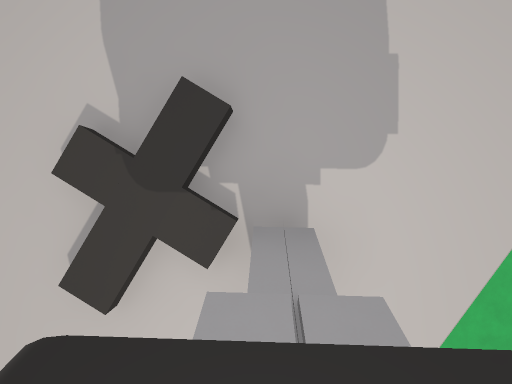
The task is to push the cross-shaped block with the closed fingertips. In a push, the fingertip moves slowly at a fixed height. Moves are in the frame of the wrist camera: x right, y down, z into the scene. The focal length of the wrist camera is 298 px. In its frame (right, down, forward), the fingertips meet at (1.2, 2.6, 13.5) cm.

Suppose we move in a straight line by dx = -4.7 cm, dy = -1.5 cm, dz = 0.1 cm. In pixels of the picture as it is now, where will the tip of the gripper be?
(180, 215)

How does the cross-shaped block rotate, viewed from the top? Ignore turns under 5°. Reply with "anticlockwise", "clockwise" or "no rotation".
no rotation
